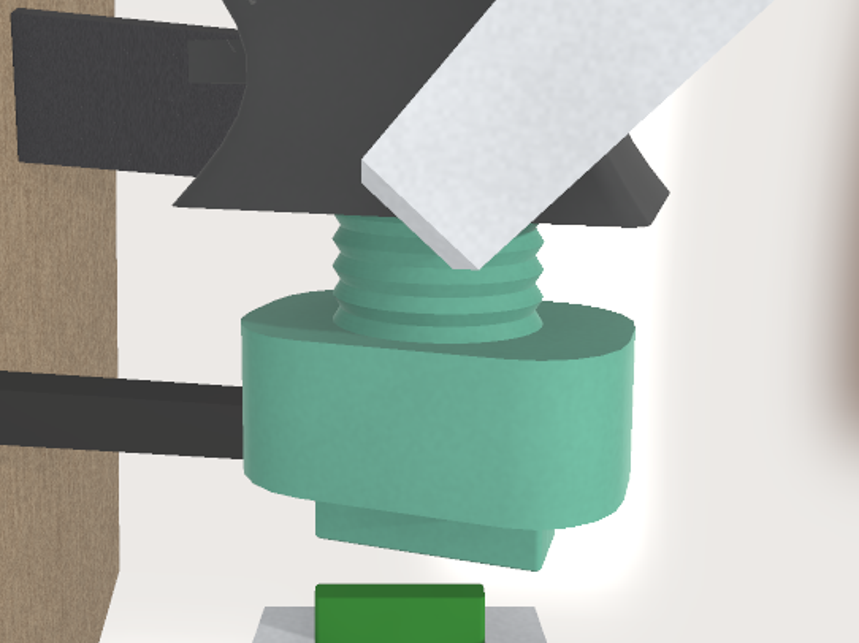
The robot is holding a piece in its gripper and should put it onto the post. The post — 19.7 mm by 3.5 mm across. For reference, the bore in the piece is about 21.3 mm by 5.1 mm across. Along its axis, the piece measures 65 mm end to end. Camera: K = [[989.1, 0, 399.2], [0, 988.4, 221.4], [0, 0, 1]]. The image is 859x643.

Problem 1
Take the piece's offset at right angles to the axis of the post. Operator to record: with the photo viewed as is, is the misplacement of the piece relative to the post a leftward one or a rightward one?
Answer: Rightward
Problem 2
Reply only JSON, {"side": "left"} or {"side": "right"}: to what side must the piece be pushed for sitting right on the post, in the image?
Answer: {"side": "left"}
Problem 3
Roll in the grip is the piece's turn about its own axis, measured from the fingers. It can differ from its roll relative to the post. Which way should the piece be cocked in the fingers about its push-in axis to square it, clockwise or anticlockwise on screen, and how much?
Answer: anticlockwise, 18.4°
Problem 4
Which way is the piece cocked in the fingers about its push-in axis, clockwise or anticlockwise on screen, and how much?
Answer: clockwise, 18.4°
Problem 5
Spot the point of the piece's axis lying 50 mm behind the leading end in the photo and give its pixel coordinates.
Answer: (438, 90)
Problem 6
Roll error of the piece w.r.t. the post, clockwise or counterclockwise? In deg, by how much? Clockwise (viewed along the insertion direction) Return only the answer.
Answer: clockwise, 18.4 degrees
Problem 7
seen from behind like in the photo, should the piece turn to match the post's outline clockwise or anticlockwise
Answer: anticlockwise
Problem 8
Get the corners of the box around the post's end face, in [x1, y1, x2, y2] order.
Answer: [313, 583, 485, 598]
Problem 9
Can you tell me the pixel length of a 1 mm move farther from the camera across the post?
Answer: 4.2
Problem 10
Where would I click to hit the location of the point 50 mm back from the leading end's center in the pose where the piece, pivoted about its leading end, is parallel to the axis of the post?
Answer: (436, 90)
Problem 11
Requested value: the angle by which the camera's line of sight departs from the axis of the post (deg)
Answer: 63.0 degrees
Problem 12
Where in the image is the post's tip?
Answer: (399, 590)
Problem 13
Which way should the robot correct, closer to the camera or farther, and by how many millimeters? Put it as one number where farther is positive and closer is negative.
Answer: +2.6 mm
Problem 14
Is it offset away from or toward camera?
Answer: Toward
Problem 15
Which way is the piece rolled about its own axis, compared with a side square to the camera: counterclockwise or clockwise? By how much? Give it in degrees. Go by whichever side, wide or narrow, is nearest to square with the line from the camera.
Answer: clockwise, 16.1 degrees
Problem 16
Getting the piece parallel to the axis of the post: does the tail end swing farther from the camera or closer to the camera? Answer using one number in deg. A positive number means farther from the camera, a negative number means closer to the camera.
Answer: 1.0
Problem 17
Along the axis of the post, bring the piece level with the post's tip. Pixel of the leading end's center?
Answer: (434, 602)
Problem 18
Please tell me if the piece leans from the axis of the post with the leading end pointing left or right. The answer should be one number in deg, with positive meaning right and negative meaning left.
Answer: -0.2
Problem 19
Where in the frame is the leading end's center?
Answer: (434, 537)
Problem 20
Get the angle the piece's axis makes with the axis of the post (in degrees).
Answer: 1.0 degrees
